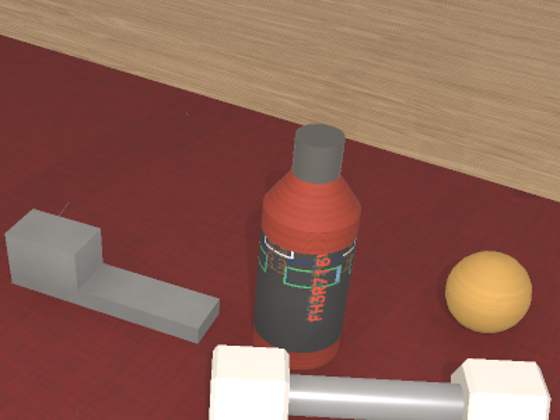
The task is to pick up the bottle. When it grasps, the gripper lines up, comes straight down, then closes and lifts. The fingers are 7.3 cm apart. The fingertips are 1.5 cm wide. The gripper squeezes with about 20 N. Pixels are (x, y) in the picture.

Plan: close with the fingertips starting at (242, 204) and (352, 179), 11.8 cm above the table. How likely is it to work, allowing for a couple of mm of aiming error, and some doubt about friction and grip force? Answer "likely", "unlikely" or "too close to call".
likely
